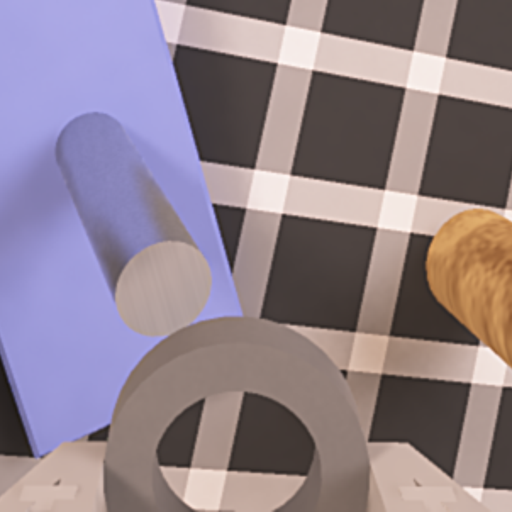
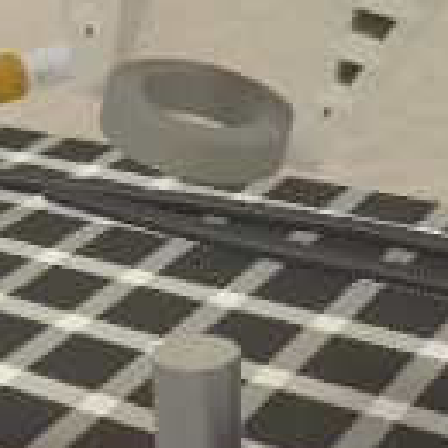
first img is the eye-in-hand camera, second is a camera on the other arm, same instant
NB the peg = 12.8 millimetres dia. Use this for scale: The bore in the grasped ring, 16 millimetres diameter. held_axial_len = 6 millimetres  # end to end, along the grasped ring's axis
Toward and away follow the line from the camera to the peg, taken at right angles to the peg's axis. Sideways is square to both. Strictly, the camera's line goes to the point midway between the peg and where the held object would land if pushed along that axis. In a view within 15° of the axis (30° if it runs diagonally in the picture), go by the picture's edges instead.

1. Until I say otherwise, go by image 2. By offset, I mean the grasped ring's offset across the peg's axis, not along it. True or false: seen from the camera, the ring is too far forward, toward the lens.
True
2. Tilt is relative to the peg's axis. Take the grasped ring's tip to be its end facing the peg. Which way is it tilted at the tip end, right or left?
left
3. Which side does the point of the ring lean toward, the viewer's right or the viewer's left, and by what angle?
The viewer's left, 15°
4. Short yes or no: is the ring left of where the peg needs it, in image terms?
No
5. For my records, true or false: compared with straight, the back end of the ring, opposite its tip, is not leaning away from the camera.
True
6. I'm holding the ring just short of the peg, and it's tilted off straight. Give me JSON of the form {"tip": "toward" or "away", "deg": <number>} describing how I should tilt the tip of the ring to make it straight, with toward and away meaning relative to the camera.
{"tip": "toward", "deg": 11}
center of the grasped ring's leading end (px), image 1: (235, 440)
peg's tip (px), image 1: (164, 289)
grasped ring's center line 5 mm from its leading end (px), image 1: (236, 471)
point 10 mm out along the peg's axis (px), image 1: (185, 330)
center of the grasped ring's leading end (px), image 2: (191, 139)
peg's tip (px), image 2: (195, 351)
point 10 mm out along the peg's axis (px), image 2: (192, 286)
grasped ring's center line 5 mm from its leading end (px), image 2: (200, 104)
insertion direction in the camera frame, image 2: [0.07, 0.91, 0.41]
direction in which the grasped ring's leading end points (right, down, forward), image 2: [-0.18, 0.79, 0.58]
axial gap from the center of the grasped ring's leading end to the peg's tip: 31 mm
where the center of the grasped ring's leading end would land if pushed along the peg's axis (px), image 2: (200, 353)
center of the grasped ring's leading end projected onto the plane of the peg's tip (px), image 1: (157, 285)
